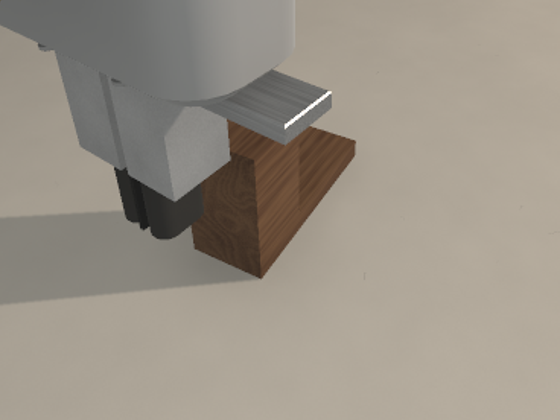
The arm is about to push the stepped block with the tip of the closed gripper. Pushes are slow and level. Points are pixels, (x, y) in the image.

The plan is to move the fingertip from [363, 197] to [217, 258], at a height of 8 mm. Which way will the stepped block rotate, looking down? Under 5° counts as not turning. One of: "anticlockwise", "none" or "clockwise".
clockwise
